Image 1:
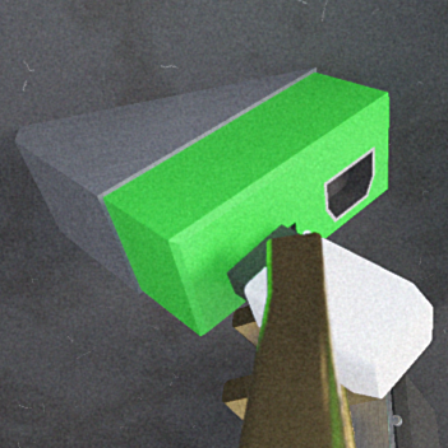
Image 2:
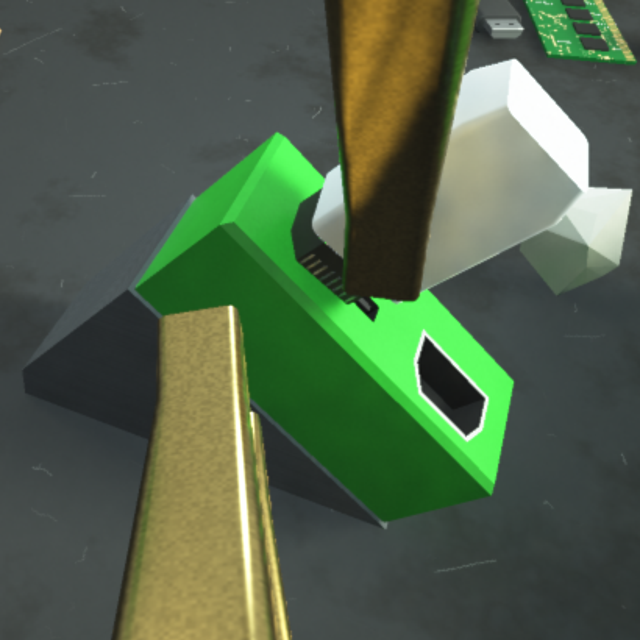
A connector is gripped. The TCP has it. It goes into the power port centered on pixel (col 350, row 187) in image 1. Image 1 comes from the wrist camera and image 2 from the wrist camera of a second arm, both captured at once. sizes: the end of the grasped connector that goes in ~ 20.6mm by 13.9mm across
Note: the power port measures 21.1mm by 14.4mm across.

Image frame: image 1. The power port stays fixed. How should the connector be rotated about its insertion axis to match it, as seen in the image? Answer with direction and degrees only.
clockwise 7 degrees
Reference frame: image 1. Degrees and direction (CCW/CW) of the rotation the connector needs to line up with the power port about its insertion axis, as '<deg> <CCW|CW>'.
7 CW
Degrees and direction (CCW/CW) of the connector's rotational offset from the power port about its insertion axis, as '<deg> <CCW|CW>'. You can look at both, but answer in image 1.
7 CCW
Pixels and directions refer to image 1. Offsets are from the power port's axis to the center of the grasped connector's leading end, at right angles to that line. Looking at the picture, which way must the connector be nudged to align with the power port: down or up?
Up
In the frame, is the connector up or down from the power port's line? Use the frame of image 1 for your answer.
It's down from the line in the frame.
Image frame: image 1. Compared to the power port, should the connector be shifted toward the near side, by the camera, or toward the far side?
Toward the far side, 25.6 mm.
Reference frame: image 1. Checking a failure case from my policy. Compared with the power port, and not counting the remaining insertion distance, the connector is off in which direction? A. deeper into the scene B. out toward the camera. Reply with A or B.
B
